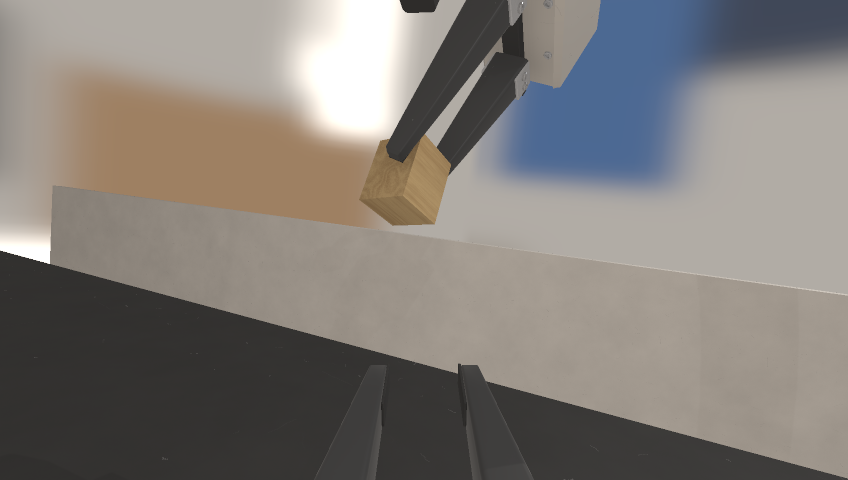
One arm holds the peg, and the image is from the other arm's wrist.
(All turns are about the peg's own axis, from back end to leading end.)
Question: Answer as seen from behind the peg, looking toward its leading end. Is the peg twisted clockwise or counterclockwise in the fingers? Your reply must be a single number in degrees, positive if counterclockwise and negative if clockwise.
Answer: -18.0

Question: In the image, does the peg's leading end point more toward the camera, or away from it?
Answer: toward
